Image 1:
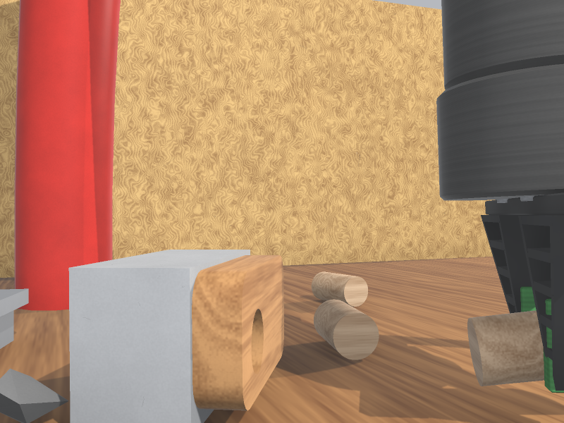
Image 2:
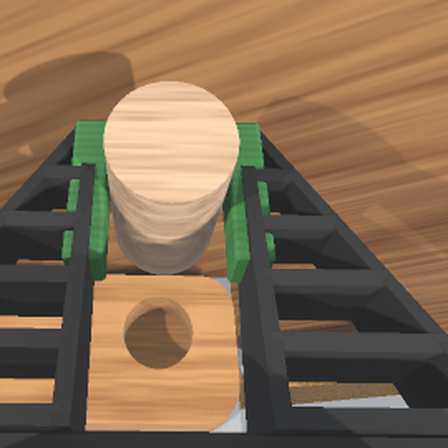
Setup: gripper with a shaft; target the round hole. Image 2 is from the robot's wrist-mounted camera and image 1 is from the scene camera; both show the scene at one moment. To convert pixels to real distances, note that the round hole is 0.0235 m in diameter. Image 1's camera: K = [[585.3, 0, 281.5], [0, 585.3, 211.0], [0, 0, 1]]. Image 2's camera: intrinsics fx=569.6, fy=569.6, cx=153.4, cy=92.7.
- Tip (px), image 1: (474, 351)
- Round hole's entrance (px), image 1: (257, 341)
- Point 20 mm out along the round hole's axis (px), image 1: (312, 342)
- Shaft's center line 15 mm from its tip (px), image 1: (520, 346)
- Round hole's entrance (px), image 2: (158, 331)
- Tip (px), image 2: (163, 225)
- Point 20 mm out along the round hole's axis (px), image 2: (159, 312)
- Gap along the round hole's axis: 75.9 mm
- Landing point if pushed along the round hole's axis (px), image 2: (156, 325)
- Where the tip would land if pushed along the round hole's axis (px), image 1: (258, 346)
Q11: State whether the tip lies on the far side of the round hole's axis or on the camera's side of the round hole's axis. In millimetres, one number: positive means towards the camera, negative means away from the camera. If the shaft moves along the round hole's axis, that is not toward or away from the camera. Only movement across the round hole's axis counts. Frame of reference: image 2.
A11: -1.9
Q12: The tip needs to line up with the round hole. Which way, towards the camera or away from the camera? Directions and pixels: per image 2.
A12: Towards
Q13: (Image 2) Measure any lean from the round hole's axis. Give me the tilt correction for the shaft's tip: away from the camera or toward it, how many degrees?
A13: Toward the camera, 7°
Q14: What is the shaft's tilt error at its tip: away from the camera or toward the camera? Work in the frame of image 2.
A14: The tip is off by 7° away from the camera.
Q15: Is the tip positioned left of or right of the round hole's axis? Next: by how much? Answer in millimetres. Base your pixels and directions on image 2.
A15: 0.7 mm left
